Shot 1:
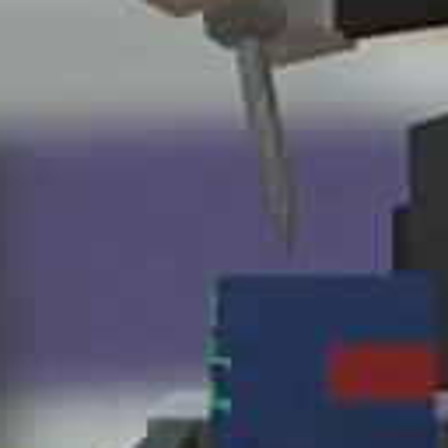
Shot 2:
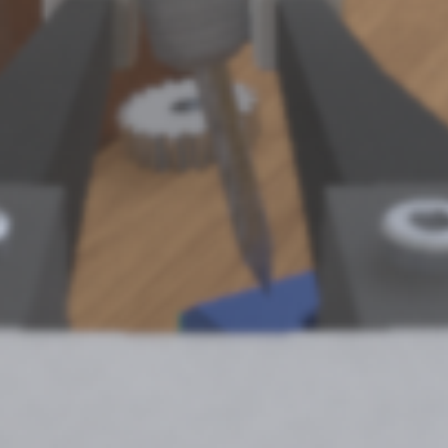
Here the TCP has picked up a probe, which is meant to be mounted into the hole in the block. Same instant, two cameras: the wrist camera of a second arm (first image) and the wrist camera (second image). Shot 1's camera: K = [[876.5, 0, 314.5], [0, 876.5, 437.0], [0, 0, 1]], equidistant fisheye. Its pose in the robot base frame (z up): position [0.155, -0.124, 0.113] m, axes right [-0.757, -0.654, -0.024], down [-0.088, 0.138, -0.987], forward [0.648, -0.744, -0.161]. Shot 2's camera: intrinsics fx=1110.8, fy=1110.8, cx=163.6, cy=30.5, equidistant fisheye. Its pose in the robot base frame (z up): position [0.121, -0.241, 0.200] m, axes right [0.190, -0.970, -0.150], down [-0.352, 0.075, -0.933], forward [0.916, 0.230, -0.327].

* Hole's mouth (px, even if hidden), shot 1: [320, 289]
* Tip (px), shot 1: [288, 254]
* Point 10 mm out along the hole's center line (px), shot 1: [320, 226]
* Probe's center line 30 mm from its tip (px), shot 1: [253, 59]
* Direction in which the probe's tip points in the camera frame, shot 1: [0.18, 0.97, 0.19]
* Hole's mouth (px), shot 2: [329, 322]
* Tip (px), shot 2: [268, 295]
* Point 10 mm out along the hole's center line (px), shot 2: [334, 256]
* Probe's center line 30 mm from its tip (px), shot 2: [213, 81]
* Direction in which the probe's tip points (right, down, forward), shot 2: [0.25, 0.95, 0.21]
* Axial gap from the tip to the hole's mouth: 4.1 mm
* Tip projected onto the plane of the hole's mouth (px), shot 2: [267, 321]
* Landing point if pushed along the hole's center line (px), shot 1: [288, 281]
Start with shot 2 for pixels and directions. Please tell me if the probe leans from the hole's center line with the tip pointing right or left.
Right
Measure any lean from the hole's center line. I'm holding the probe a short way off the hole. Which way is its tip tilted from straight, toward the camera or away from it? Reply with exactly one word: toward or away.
toward
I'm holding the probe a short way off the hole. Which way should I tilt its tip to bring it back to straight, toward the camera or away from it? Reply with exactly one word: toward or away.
away
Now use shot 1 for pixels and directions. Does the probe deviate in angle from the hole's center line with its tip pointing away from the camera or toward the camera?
Away
